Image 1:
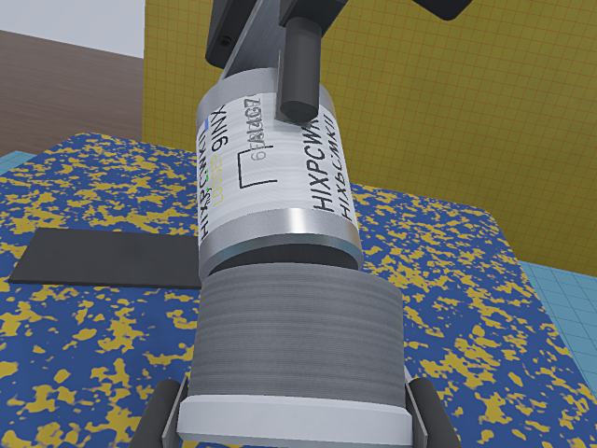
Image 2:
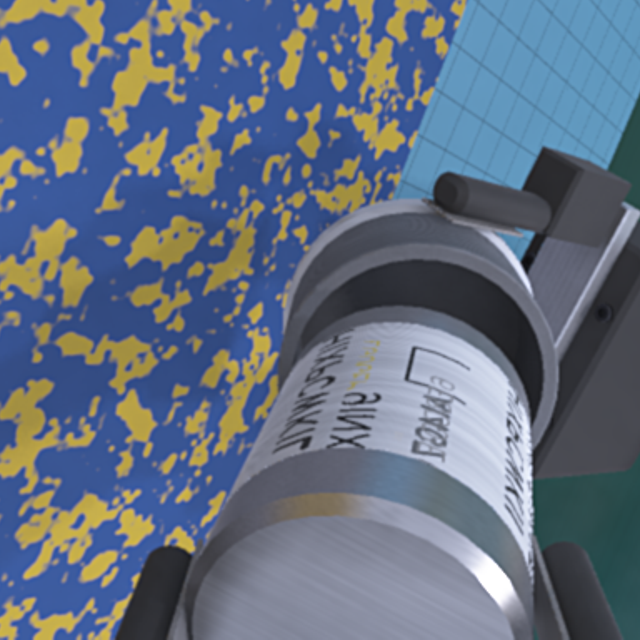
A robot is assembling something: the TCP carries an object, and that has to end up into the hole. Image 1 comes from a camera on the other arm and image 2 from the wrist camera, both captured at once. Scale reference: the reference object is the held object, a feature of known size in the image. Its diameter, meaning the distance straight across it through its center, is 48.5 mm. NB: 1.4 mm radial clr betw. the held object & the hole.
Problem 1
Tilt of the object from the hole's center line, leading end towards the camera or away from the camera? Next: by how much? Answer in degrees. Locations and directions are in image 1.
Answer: 6° towards

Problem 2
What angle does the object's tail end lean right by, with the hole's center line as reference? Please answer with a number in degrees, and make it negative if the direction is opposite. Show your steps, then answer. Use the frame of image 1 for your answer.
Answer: Leading end at [283, 278]
50 mm back along its center line: [268, 143]
If it were straight, that would be at [292, 133]
The difference has a component of 24.1 px left
At about 2.96 px/mm, that's 24.1 / 2.96 = 8.1 mm
Its tail end leans asin(8.1 / 50) = 9° that way, so its leading end points right
Answer: -9

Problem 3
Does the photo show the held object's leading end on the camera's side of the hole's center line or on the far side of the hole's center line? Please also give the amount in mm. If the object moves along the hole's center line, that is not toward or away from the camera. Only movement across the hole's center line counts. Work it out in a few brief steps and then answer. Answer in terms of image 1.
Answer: Image 1: leading end at [283, 278], hole at [301, 294]
Image 2: leading end at [406, 413], hole at [417, 381]
Let g be the gap along the axis, d the offset away from image 1's camera, and s the offset to the right in image 1
s ≈ -5.6 mm
In image 1 it looks 4.3 mm out along the axis: 0.97 g - 0.26 d - 0.01 s = 4.3
In image 2 it looks -3.3 mm across the axis (right is positive): -0.85 d + 0.52 s = -3.3
Solving: g = 4.5 mm, d = 0.5 mm
Answer: 0.5 mm to the far side
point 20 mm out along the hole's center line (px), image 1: [304, 230]
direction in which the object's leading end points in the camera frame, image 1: [0.11, 0.87, -0.48]
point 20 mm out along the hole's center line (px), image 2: [424, 424]
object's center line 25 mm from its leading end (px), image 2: [389, 488]
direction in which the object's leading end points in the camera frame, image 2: [0.16, -0.34, 0.93]
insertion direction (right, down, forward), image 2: [0.00, -0.24, 0.97]
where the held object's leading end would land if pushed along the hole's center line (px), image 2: [405, 404]
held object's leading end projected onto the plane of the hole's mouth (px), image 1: [282, 293]

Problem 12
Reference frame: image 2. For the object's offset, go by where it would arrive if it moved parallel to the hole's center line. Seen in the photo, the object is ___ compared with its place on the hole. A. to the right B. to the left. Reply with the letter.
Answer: B

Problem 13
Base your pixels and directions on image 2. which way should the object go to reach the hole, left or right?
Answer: right
